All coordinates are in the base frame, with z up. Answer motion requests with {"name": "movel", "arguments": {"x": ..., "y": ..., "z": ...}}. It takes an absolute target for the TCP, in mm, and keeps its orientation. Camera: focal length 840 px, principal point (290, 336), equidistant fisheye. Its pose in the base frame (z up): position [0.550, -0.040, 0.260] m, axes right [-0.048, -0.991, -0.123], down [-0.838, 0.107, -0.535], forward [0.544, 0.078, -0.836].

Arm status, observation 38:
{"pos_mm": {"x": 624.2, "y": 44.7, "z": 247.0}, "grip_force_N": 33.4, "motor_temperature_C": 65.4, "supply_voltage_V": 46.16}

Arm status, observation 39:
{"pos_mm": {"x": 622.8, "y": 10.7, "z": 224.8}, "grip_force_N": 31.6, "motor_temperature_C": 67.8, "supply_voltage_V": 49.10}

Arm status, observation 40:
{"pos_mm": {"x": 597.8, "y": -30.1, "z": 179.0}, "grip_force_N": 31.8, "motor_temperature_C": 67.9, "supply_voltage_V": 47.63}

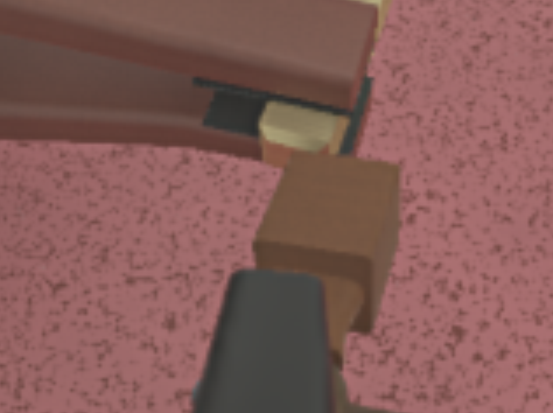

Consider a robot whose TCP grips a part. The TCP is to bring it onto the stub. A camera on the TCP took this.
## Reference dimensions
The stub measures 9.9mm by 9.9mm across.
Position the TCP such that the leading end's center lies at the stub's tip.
{"name": "movel", "arguments": {"x": 604.3, "y": -23.1, "z": 180.7}}
